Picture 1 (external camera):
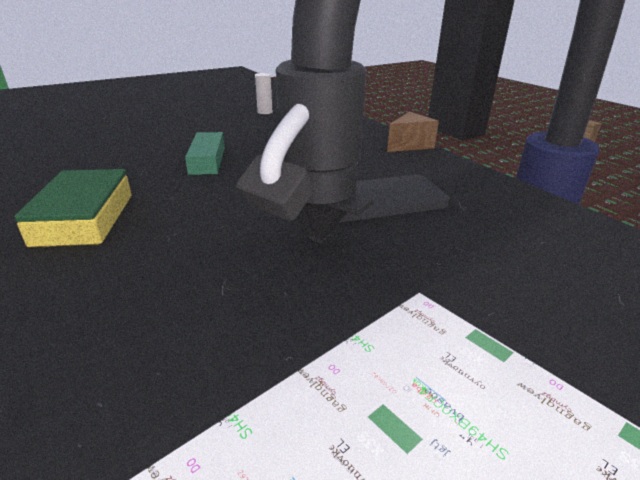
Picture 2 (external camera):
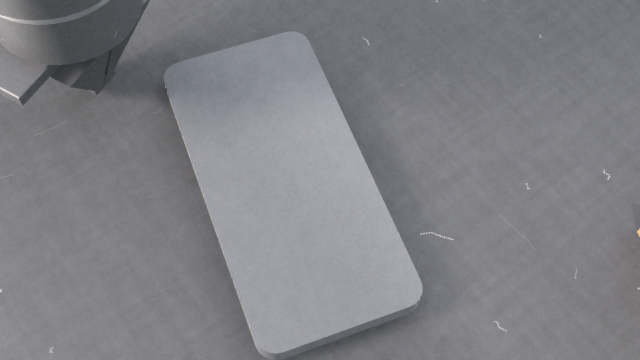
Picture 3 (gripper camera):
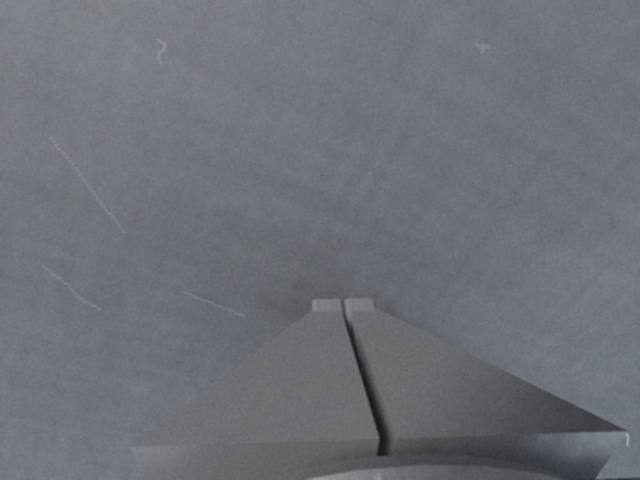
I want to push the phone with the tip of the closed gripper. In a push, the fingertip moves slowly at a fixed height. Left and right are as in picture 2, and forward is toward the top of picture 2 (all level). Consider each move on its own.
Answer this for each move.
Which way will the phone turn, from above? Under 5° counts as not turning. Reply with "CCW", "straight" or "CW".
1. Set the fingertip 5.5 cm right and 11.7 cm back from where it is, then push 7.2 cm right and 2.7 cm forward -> CCW
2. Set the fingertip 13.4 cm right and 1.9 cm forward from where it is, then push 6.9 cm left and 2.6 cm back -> CCW
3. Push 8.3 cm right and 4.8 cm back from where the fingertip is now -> CW
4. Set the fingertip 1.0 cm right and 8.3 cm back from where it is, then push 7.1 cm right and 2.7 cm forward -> straight
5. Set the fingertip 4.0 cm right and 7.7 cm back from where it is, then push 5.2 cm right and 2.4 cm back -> CCW
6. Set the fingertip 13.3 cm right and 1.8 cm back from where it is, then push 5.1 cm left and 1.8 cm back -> CCW
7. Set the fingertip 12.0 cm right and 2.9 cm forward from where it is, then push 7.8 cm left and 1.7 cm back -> CCW
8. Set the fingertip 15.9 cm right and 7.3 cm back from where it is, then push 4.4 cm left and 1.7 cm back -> CW
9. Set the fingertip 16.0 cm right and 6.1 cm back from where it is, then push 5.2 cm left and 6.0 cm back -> CW
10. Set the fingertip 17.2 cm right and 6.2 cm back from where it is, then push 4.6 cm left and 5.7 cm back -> CW
